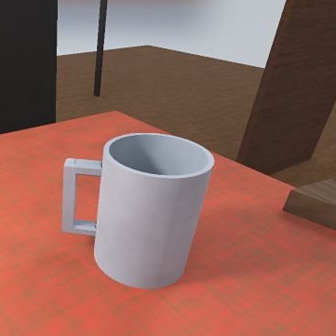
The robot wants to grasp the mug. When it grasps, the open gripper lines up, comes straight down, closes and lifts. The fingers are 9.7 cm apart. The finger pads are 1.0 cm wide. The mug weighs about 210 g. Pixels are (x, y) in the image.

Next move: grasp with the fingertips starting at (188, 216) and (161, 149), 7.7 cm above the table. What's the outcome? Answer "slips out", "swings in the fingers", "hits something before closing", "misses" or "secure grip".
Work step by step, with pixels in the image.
Way in: clear.
The fingers overlap it by 1.7 cm from their tips.
Width at the pads: 7.0 cm
Once gripped, the pads press on it about 10° from head-on.
Weight: about 210 g
Center of mass: (137, 214), 1.9 cm horizontally from the middle of where it's gripped
The pads can hold that.
Answer: secure grip
